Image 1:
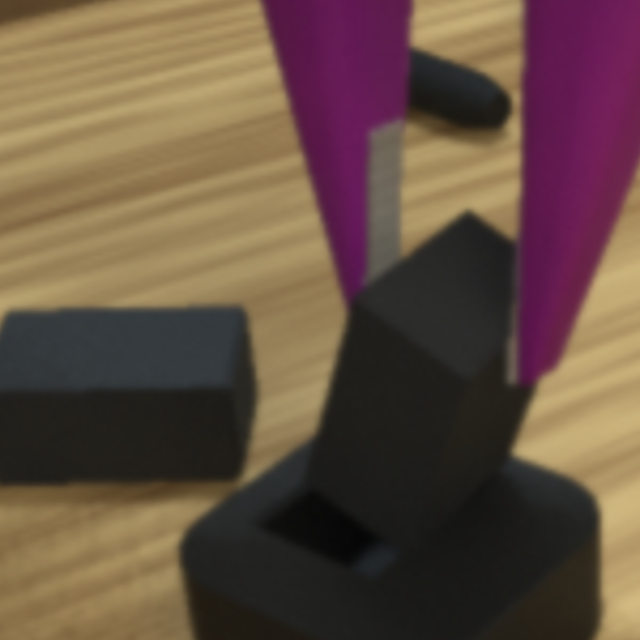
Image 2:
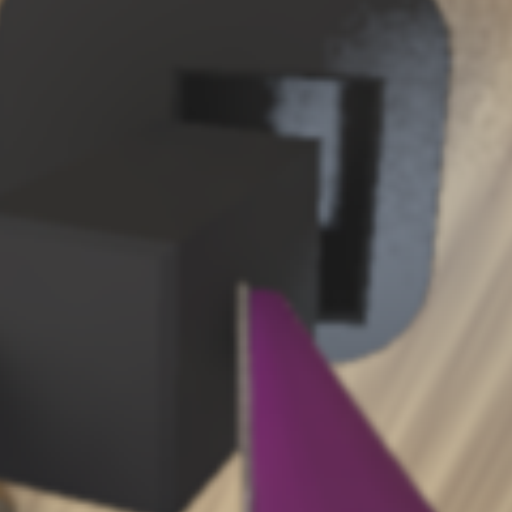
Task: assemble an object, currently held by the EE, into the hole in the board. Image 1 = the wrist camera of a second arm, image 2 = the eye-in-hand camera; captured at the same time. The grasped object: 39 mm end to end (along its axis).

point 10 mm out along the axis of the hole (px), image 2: (277, 235)
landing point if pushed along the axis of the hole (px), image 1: (409, 495)

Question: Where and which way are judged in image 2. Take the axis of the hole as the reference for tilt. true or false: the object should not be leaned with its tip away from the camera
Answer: true

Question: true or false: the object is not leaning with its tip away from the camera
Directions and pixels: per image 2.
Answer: false
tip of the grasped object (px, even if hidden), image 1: (407, 474)
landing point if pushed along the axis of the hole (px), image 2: (238, 226)
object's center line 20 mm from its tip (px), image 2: (161, 300)

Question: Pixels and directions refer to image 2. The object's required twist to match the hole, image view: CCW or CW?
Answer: CW
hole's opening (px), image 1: (376, 498)
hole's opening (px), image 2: (272, 201)

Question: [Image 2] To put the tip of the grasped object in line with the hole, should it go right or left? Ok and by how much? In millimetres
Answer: 3.9 mm right
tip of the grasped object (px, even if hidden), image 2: (239, 239)
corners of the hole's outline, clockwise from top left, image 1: (256, 522), (380, 431), (490, 475), (371, 572)

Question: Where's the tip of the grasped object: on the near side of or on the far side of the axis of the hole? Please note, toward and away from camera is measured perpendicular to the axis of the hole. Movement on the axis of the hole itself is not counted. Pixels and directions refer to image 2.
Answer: far side
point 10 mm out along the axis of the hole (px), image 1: (370, 440)
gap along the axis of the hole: 3.7 mm

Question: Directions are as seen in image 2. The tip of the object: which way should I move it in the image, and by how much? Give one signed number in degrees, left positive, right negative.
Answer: 21°

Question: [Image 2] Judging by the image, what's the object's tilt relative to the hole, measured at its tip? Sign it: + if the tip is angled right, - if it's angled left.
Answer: 21°
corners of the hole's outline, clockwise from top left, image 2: (182, 76), (377, 85), (358, 317), (171, 310)

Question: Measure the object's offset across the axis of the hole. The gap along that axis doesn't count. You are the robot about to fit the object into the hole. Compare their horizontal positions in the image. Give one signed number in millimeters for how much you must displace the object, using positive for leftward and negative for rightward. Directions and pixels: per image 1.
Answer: +4.6 mm

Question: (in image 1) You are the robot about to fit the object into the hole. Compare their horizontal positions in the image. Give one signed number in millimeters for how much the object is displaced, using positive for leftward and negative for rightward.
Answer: -4.6 mm
